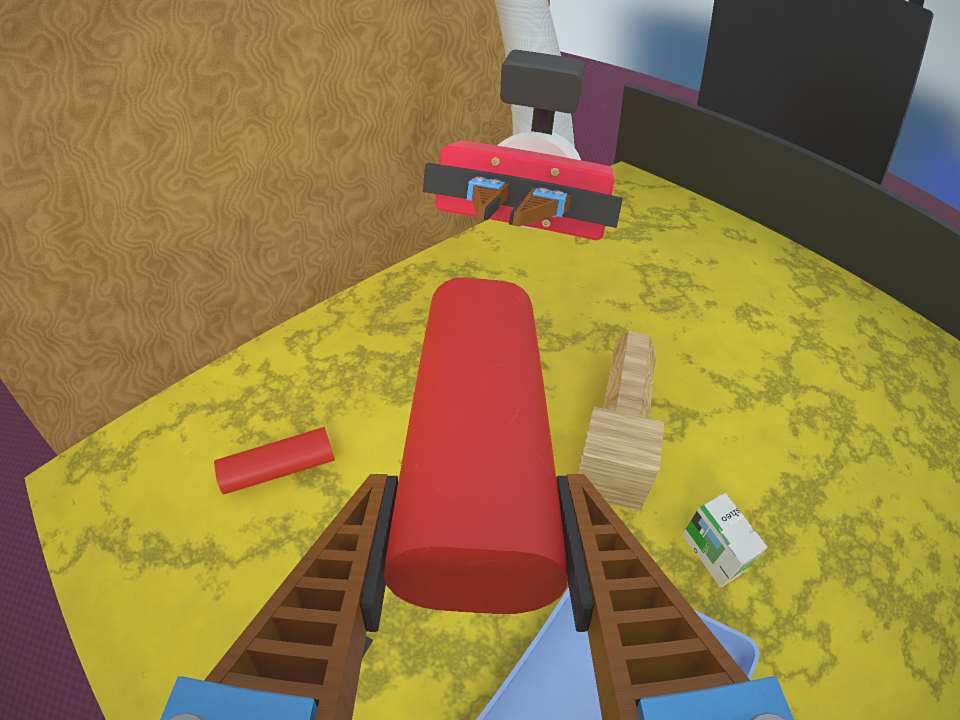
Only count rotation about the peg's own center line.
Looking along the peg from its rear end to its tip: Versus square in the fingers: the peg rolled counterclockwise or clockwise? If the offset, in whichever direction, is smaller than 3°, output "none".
Clockwise
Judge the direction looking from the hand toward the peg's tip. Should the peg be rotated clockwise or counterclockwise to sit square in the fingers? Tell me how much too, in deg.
Counterclockwise, 5.3°
